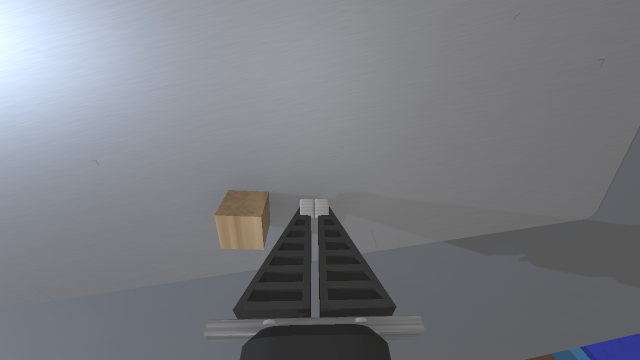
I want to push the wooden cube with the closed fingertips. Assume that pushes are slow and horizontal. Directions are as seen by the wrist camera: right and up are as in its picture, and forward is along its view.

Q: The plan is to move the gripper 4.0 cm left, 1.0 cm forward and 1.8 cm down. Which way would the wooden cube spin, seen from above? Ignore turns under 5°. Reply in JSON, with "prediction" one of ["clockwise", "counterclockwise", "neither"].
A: {"prediction": "clockwise"}

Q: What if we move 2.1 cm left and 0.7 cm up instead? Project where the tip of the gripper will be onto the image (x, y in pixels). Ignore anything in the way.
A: [282, 196]

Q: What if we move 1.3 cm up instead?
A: [314, 187]

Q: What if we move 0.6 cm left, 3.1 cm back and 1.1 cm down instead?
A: [301, 235]

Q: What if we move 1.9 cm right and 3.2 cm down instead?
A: [343, 256]
